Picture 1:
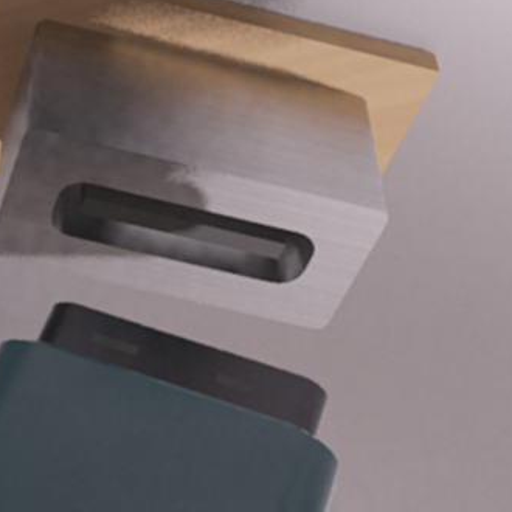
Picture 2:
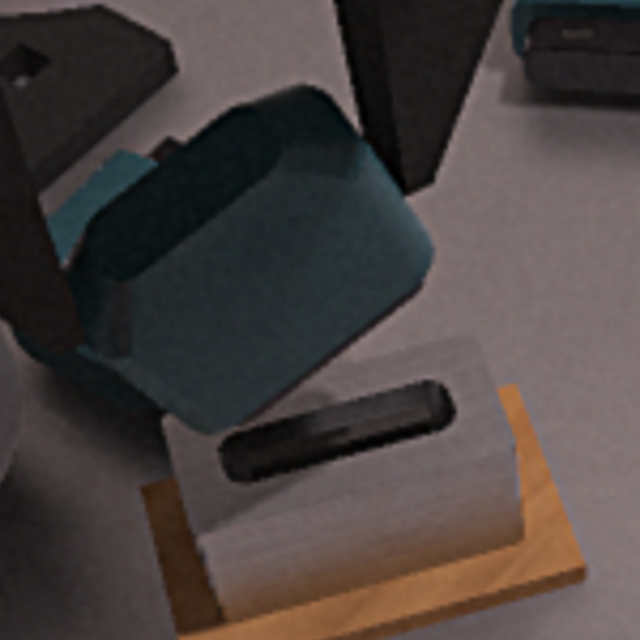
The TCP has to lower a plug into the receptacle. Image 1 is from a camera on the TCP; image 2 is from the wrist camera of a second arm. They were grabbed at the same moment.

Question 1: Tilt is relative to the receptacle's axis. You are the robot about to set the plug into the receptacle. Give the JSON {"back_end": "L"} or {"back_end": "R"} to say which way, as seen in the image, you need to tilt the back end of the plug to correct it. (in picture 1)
{"back_end": "R"}

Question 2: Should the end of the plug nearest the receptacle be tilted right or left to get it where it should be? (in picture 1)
left

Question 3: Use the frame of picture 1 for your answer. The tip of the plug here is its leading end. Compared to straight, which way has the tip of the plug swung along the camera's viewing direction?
Toward the camera

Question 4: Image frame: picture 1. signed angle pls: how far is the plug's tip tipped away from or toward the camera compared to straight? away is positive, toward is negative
-8.6°

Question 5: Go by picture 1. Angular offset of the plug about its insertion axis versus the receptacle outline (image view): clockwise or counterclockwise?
counterclockwise

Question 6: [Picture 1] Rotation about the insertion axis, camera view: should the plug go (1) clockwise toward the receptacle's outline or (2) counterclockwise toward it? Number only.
1

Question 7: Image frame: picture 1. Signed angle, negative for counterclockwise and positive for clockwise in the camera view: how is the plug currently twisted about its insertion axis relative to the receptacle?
-15.0°
